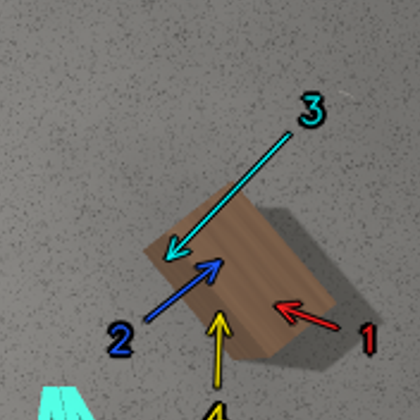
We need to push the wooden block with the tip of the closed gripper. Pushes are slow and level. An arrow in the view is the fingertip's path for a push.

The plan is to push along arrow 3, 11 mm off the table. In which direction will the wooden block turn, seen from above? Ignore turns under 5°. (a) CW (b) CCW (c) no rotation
b
